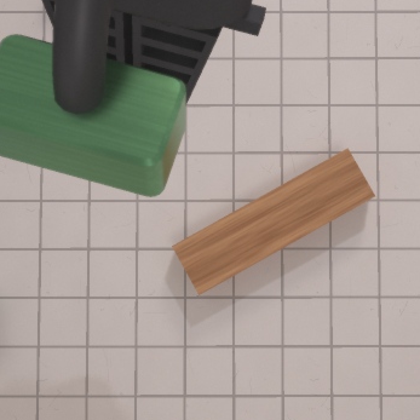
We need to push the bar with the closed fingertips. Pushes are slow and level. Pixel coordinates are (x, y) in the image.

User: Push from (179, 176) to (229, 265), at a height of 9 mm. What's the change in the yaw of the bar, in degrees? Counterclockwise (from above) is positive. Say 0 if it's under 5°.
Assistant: 25
